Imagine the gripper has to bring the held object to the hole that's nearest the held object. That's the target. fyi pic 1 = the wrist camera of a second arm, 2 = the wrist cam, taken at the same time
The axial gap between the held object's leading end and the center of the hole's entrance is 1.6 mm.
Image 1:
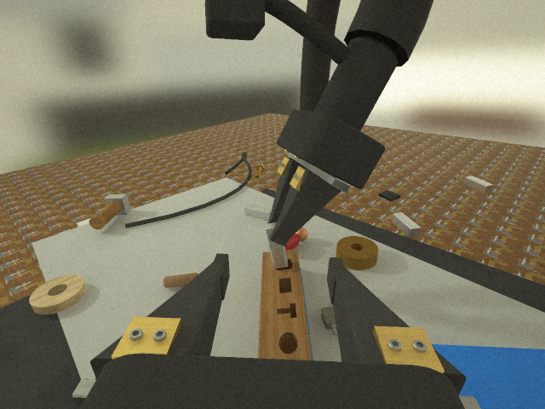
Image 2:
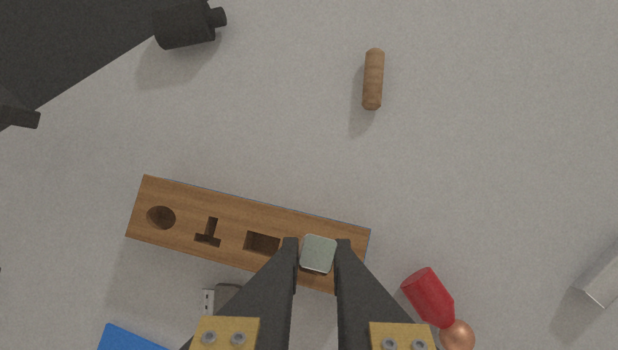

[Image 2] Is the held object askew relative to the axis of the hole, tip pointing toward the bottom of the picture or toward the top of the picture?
down

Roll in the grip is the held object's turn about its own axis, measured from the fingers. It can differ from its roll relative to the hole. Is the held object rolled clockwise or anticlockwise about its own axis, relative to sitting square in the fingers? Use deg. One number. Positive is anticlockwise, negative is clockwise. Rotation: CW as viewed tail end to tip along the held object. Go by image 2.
-12

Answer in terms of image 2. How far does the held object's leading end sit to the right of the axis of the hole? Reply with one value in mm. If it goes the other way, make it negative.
-1.7

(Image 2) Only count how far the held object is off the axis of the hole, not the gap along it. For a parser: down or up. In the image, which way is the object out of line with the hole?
up

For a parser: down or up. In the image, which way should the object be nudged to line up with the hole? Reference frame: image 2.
down

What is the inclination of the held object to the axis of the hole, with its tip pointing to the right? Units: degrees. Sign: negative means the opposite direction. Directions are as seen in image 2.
-11

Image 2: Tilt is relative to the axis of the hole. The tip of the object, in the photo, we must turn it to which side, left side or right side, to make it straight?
right
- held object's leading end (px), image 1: [280, 264]
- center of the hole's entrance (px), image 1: [283, 264]
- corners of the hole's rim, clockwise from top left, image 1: [275, 260], [291, 258], [292, 268], [275, 270]
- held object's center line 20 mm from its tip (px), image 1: [276, 245]
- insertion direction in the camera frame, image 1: [0.12, 0.89, 0.44]
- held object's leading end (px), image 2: [311, 252]
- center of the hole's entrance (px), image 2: [315, 258]
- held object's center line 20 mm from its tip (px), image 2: [314, 252]
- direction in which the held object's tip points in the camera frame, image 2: [-0.05, 0.19, 0.98]
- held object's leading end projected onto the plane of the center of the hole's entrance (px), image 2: [312, 251]
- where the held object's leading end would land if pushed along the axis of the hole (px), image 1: [280, 266]
